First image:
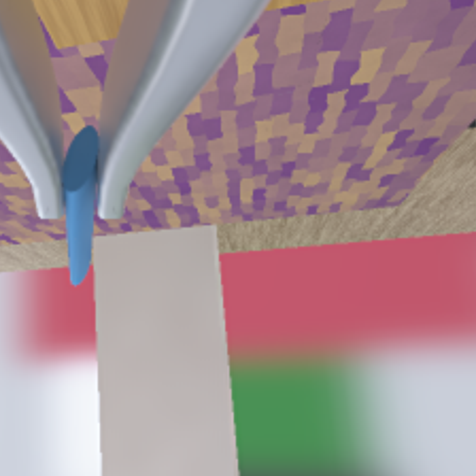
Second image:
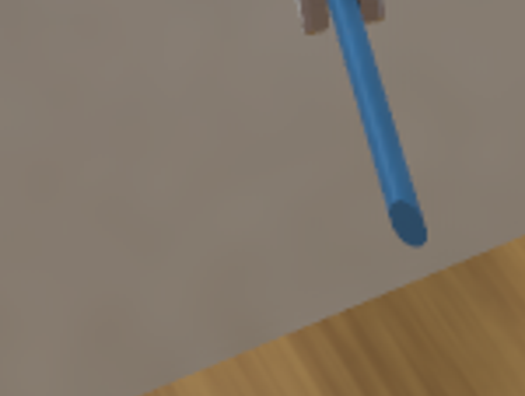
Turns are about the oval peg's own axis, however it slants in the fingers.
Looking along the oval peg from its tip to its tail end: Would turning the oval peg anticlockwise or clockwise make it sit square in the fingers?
Clockwise
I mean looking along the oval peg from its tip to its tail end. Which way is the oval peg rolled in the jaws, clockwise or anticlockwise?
Anticlockwise
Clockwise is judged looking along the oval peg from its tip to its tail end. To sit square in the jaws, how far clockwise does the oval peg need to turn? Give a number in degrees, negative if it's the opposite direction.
17
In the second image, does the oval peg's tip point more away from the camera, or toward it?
Toward
